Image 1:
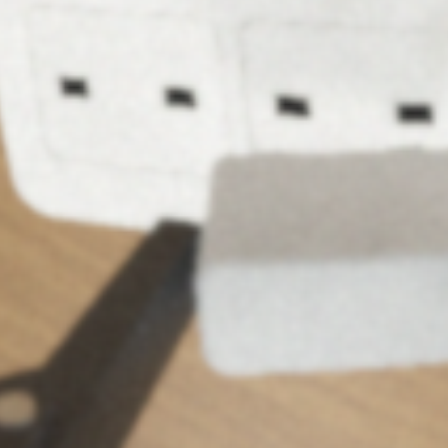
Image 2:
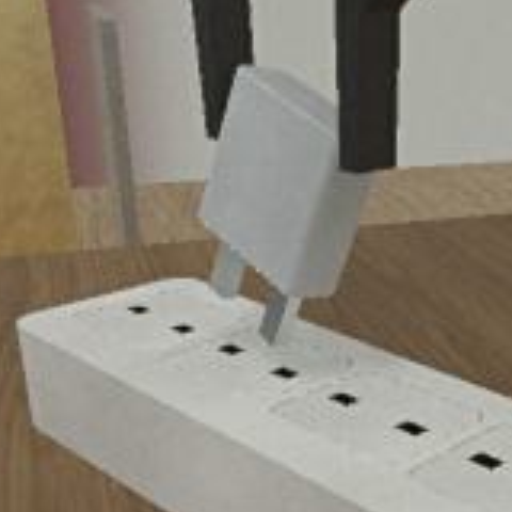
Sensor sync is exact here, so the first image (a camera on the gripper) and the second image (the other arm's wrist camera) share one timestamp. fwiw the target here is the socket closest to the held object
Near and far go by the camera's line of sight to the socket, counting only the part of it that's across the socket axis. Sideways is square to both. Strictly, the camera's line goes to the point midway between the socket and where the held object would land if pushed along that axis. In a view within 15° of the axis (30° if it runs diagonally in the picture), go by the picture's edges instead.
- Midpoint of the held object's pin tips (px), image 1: [337, 157]
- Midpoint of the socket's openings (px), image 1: [353, 110]
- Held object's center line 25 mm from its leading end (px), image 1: [349, 214]
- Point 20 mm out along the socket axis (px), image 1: [325, 166]
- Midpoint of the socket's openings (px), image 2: [257, 361]
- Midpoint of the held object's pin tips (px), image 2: [246, 316]
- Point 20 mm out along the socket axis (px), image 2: [252, 286]
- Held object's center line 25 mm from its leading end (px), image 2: [273, 227]
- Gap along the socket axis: 12.6 mm
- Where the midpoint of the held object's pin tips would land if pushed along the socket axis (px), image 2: [249, 363]
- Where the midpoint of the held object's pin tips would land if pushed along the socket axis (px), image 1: [353, 122]
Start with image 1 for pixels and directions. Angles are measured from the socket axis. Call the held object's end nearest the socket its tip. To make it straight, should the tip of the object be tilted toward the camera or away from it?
The tip should be tilted 17° toward the camera.
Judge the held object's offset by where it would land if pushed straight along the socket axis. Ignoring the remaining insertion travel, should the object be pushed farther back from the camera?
No.
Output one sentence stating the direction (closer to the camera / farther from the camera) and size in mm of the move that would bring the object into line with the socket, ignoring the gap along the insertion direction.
Move it 2.2 mm closer to the camera.
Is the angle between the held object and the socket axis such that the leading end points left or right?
Left
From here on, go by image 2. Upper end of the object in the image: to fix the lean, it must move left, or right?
left
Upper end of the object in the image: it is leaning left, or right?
right
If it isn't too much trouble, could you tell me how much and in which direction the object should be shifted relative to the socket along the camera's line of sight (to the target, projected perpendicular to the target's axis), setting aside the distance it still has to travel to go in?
1.3 mm away from the camera
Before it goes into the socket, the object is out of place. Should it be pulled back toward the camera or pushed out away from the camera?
Pushed out
